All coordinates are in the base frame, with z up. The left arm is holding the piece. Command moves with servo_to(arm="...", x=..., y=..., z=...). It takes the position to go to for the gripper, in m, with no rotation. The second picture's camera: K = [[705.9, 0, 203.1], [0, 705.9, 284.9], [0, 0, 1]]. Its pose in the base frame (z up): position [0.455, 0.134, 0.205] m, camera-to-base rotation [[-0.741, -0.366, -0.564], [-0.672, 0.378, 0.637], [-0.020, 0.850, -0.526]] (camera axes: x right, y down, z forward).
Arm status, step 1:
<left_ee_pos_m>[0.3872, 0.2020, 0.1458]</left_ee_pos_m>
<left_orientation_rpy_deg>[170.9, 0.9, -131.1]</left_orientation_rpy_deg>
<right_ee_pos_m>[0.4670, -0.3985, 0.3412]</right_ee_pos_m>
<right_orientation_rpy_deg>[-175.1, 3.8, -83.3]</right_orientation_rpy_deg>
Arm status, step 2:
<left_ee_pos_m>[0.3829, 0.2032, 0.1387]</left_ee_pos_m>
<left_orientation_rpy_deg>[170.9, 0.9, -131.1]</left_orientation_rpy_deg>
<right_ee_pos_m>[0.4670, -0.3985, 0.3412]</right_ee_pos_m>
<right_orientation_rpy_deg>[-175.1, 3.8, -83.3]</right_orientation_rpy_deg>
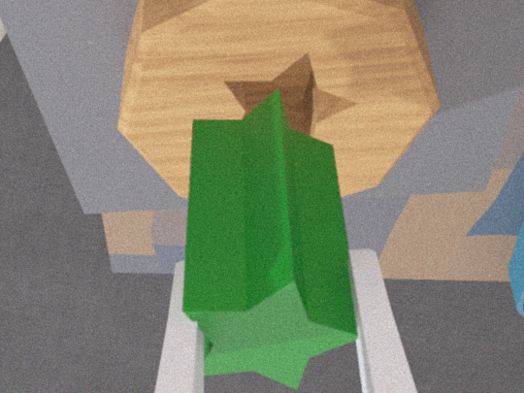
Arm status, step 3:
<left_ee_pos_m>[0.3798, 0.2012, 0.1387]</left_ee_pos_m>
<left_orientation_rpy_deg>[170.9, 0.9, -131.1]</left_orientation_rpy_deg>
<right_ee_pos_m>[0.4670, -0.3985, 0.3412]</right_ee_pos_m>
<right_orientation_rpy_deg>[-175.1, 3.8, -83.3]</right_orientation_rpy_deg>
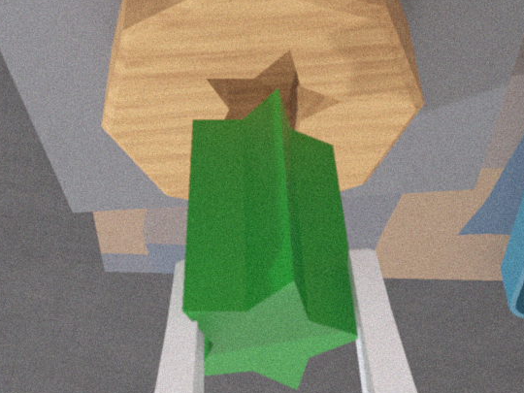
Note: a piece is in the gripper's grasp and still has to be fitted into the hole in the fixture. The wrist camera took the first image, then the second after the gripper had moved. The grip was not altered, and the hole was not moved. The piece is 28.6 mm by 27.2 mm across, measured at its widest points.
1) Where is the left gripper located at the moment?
[0.3798, 0.2012, 0.1387]
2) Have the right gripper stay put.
servo_to(arm="right", x=0.4670, y=-0.3985, z=0.3412)
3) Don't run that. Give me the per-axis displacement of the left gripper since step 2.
[-0.0031, -0.0020, 0.0000]
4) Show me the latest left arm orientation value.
[170.9, 0.9, -131.1]
